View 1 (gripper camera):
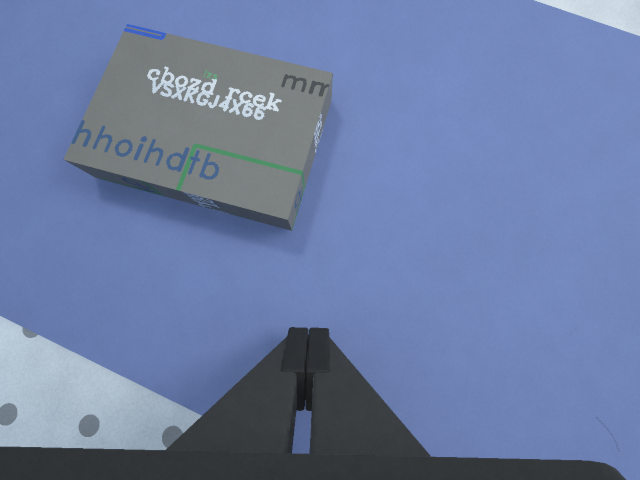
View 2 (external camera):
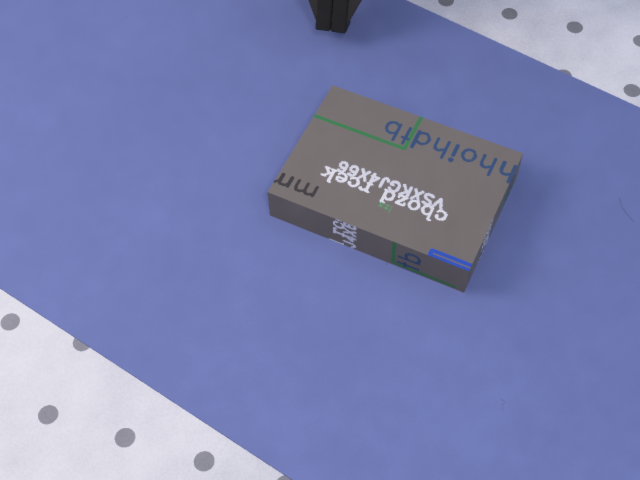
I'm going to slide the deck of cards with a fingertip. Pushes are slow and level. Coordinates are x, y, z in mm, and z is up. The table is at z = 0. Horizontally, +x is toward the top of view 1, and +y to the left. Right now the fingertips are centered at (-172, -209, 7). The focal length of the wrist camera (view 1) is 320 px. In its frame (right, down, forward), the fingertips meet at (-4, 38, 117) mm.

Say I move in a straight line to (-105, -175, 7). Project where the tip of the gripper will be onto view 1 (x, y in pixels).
(228, 172)

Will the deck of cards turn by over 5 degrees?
Yes.
